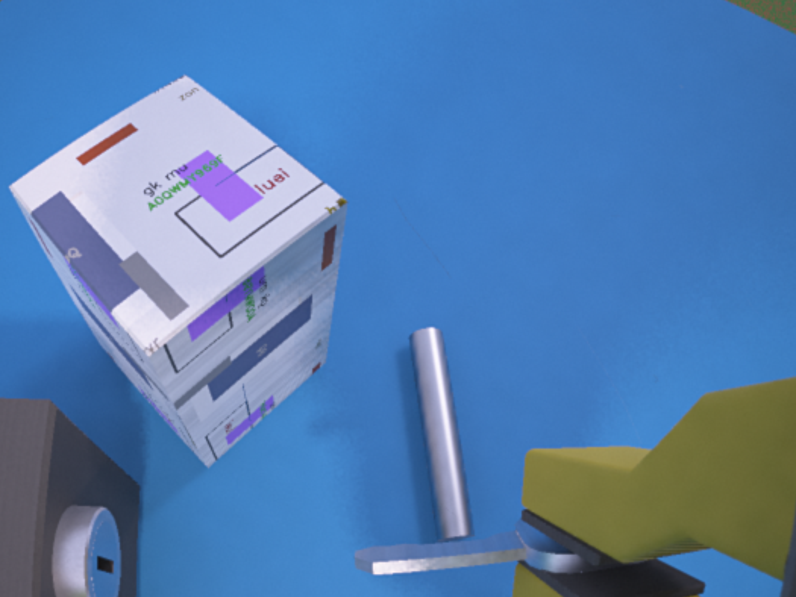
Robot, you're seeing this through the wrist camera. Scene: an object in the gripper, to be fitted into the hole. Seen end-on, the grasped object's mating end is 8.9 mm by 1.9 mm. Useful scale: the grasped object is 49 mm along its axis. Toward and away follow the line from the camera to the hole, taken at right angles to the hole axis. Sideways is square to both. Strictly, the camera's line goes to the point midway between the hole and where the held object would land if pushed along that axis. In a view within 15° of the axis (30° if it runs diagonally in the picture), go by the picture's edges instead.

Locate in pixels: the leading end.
(355, 559)
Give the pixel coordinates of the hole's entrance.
(105, 565)
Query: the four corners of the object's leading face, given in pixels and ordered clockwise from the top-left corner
(355, 551), (356, 562), (355, 568), (354, 557)
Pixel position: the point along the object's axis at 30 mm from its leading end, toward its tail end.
(543, 541)
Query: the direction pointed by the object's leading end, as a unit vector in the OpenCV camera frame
[-0.99, 0.09, 0.05]
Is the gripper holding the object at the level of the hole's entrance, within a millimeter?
no
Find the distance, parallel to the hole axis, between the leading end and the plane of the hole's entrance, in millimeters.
41.8 mm
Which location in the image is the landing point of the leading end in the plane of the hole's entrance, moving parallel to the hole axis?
(97, 554)
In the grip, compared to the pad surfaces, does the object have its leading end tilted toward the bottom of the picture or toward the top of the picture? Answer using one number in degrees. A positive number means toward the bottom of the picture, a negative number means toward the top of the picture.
8
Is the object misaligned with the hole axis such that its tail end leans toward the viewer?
yes
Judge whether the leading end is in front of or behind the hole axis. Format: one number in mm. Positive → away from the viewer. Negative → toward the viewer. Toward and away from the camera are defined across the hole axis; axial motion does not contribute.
-4.7
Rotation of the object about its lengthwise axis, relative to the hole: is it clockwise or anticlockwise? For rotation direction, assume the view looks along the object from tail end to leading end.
anticlockwise
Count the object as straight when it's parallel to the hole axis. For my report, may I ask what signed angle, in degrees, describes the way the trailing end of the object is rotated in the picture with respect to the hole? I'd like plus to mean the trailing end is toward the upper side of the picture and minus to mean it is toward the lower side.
+2°
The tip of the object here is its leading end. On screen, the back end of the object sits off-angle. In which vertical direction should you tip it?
Down
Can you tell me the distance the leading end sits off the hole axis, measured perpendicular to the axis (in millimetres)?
4.9 mm
